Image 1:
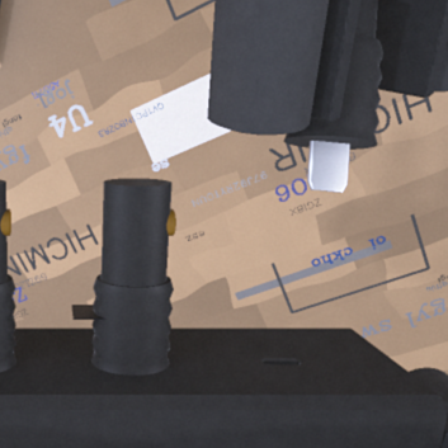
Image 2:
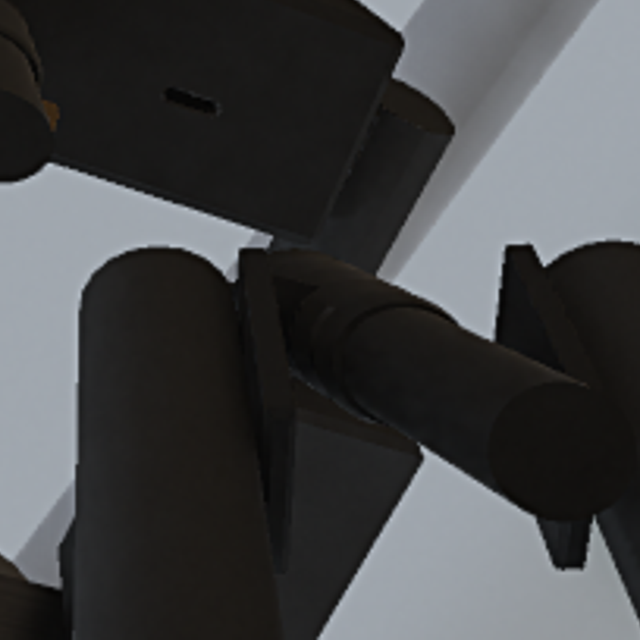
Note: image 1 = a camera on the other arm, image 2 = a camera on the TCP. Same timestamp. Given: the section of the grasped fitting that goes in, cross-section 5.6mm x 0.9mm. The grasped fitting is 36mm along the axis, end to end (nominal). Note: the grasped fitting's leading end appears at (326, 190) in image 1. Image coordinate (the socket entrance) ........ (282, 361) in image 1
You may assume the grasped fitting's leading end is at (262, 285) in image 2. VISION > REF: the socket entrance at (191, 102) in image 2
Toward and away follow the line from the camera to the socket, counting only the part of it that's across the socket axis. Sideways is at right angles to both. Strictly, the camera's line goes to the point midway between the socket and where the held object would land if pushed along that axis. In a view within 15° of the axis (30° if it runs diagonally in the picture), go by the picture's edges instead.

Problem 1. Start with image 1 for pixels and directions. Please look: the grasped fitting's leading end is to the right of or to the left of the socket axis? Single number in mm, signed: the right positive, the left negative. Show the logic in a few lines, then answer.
Tip at (326, 190), socket at (282, 361)
Gap along the axis ≈ 28.5 mm
Pushed straight in, it lands at (303, 377)
Its miss has a component of 22.6 px to the right
Scale that way ≈ 7.26 px/mm
Offset = 22.6 / 7.26 = 3.1 mm
Final answer: 3.1
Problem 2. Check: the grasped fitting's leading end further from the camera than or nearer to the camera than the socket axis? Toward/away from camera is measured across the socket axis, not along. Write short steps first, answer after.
Image 1: tip at (326, 190), socket at (282, 361)
Image 2: tip at (262, 285), socket at (191, 102)
Let g be the gap along the axis, d the offset away from image 1's camera, and s the offset to the right in image 1
s ≈ 3.1 mm
In image 1 it looks 23.9 mm out along the axis: 0.9 g + 0.44 d - 0.01 s = 23.9
In image 2 it looks -3.4 mm across the axis (right is positive): 0.99 d + 0.13 s = -3.4
Solving: g = 28.5 mm, d = -3.8 mm
Final answer: nearer
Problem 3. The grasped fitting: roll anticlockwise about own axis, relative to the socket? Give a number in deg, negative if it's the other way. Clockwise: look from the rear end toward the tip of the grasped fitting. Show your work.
Across its tip, its midline runs from (311, 189) to (341, 192)
Matched to the socket, that would run from (311, 189) to (342, 192)
So it's rolled about 2° anticlockwise
Final answer: 2
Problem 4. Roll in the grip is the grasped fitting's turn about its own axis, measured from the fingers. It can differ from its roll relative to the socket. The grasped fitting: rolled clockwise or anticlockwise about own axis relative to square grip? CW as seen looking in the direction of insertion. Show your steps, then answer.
Across its tip, its midline runs from (311, 189) to (341, 192)
Square in the fingers, that would run from (314, 189) to (338, 192)
So it's rolled about 19° clockwise
Final answer: clockwise
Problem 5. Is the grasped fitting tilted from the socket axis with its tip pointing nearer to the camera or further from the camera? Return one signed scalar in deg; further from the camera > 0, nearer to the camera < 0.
-16
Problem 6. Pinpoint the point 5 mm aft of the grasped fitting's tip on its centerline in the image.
(328, 155)
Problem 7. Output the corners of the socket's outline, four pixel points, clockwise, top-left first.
(262, 359), (298, 359), (302, 363), (265, 363)
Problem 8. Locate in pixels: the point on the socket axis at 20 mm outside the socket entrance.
(296, 240)
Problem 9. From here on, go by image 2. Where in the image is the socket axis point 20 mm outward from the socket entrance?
(246, 184)
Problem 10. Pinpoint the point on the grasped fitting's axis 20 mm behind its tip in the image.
(402, 363)
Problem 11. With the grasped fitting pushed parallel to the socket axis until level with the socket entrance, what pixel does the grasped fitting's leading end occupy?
(182, 148)
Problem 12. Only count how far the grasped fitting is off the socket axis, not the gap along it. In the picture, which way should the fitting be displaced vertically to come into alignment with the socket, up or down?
Up
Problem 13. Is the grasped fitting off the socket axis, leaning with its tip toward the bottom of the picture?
yes
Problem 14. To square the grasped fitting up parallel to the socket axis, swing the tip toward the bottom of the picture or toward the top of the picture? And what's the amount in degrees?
12° up
